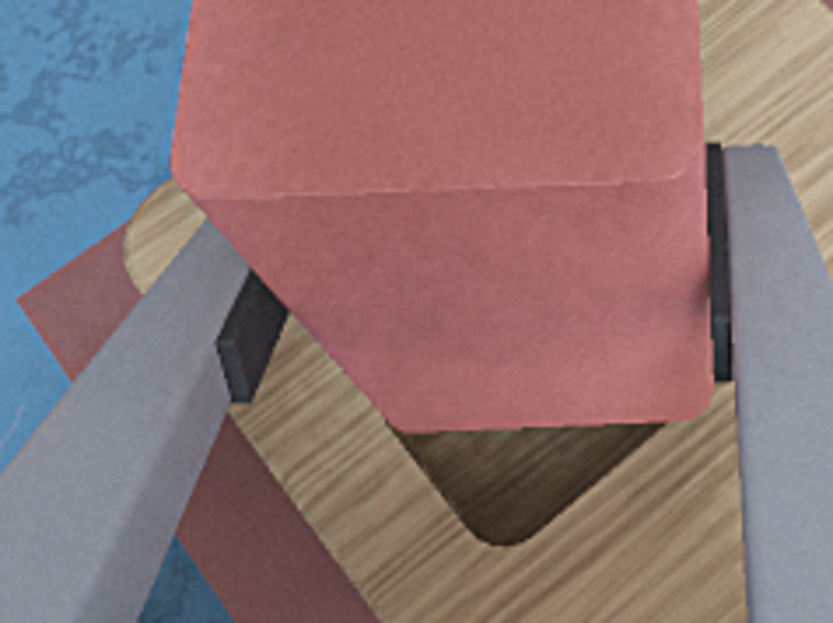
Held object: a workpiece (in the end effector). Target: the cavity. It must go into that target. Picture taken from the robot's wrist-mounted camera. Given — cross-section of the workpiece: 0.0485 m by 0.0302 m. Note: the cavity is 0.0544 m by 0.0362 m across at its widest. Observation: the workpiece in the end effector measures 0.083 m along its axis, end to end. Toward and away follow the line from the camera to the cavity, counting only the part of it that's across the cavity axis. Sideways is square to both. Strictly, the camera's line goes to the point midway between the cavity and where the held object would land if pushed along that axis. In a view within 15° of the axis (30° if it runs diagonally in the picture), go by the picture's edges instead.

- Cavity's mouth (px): (563, 368)
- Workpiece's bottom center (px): (549, 327)
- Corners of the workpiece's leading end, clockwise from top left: (393, 241), (706, 228), (714, 419), (381, 434)
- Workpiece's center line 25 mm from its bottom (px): (526, 267)
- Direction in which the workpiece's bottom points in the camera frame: [0.01, 0.42, 0.91]
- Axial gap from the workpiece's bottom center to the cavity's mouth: 19.3 mm
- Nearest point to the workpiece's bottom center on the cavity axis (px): (548, 331)
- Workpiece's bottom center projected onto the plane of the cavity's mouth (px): (564, 365)
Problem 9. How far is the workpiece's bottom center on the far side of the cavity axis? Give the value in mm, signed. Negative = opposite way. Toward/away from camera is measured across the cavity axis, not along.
0.4
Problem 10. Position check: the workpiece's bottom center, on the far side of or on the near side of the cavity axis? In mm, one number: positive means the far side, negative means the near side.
0.4
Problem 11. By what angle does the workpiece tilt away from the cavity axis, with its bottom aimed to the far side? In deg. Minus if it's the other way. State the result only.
-0.1
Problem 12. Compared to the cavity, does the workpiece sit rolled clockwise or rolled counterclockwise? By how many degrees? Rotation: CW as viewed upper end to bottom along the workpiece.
38.5 degrees clockwise
